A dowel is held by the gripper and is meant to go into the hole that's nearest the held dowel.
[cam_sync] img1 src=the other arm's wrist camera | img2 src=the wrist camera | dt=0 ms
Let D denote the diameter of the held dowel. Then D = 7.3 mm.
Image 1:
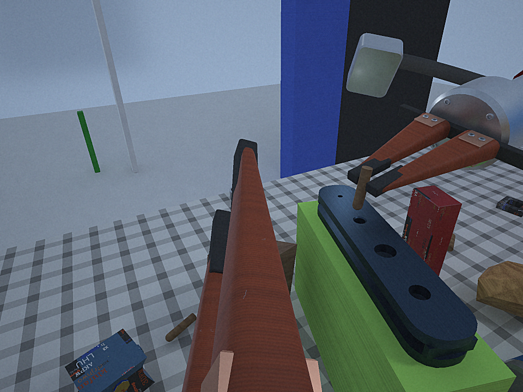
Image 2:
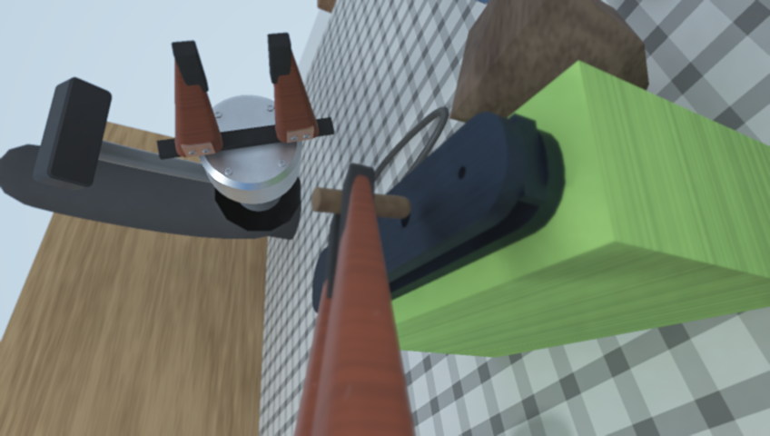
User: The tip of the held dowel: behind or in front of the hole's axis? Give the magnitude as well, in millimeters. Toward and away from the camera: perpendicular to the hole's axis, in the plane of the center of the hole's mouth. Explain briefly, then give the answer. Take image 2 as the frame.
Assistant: Image 2: tip at [409, 208], hole at [403, 216]
Image 1: tip at [356, 209], hole at [359, 220]
Let g be the gap along the axis, d the offset away from image 2's camera, and s the offset downward in image 2
s ≈ -3.0 mm
In image 2 it looks -1.2 mm out along the axis: 0.9 g + 0.44 d = -1.2
In image 1 it looks 7.1 mm out along the axis: 0.84 g - 0.53 d + 0.02 s = 7.1
Solving: g = 3.0 mm, d = -8.8 mm
Answer: 8.8 mm in front

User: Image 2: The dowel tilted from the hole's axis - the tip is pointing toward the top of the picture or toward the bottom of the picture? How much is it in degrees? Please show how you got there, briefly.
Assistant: Tip at [409, 208]
30 mm back along its center line: [322, 200]
If it were straight, that would be at [321, 188]
The difference has a component of 10.8 px toward the bottom of the picture
At about 3.39 px/mm, that's 10.8 / 3.39 = 3.2 mm
Its tail end leans asin(3.2 / 30) = 6° that way, so its tip points toward the top of the picture
Answer: 6° up

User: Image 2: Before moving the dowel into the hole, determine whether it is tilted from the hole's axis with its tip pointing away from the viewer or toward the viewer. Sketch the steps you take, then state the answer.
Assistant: If it were straight, the dowel would be seen about 64° from end-on
It's seen about 59° from end-on
Its tail end leans 64 - 59 = 5° toward the viewer, so its tip points away from the viewer
Answer: Away
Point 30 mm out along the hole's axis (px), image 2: [320, 198]
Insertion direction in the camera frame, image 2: [0.89, 0.19, 0.42]
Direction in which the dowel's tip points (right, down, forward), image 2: [0.87, 0.07, 0.49]
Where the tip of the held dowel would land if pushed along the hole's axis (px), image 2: [417, 210]
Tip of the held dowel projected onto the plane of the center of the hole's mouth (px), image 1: [355, 212]
